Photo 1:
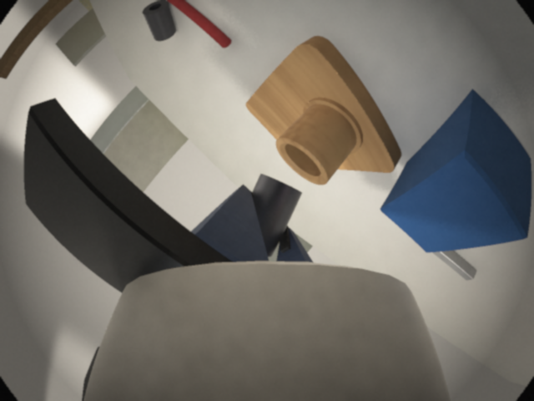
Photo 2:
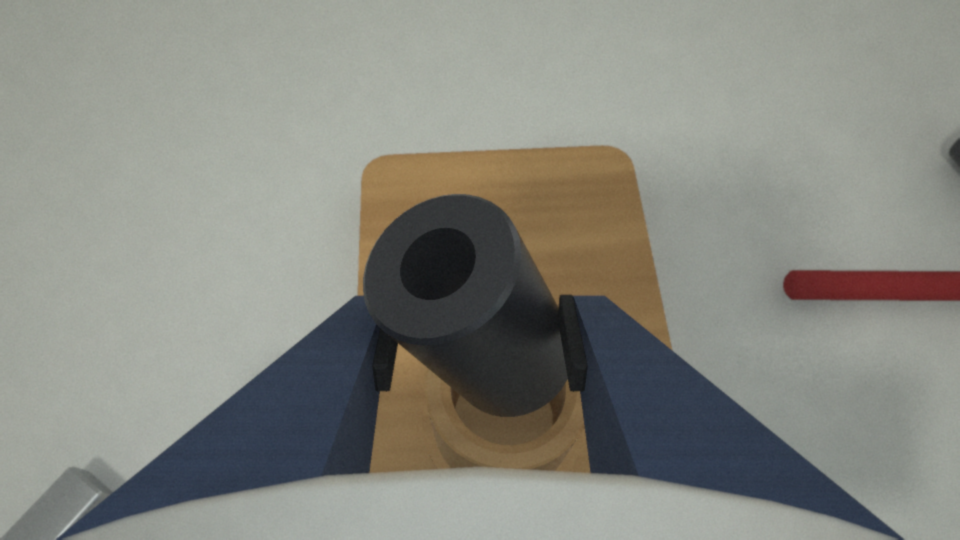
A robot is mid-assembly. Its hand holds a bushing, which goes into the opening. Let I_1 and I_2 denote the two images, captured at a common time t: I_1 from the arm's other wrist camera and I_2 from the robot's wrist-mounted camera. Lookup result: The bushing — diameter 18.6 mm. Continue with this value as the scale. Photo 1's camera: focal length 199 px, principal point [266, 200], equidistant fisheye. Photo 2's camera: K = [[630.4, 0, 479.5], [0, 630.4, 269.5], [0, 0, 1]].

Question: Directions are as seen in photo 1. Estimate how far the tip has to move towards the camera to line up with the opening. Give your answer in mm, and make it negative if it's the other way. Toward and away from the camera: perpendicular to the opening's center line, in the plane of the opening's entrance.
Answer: +0.9
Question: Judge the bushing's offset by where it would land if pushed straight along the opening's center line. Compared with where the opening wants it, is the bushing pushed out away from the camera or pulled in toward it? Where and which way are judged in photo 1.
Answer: Pushed out
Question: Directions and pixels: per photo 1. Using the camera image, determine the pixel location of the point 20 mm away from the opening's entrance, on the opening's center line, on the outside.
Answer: [268, 199]
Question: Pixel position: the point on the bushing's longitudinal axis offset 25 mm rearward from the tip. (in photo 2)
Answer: [449, 278]
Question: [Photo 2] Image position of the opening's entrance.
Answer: [508, 383]
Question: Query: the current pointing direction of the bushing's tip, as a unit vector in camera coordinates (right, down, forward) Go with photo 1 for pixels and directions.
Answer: [0.42, -0.91, -0.05]
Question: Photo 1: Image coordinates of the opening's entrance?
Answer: [300, 163]
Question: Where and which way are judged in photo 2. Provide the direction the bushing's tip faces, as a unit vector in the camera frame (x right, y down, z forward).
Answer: [0.32, 0.45, 0.83]
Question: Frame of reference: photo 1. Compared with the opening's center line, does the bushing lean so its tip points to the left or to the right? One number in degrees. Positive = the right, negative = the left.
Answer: -17
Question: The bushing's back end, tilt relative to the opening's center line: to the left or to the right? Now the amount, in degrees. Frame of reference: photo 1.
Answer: Right, 17 deg
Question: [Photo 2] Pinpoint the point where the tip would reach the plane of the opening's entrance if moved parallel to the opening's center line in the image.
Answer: [508, 378]
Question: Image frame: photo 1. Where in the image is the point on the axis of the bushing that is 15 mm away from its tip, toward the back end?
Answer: [265, 217]
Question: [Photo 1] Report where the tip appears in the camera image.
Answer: [281, 183]
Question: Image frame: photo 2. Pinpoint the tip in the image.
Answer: [511, 354]
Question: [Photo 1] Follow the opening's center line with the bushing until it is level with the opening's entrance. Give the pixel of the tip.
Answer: [299, 163]
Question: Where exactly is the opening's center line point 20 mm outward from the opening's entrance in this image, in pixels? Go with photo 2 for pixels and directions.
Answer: [515, 339]
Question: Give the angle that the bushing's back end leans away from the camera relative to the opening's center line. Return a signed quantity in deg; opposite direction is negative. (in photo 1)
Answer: +9
